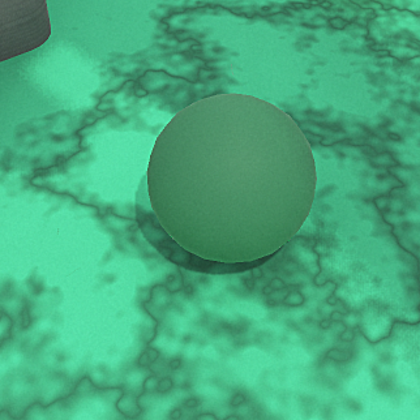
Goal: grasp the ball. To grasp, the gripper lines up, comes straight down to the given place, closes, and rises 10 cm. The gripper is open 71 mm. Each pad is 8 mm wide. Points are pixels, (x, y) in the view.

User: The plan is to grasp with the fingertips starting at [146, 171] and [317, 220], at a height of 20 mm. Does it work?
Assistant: Yes
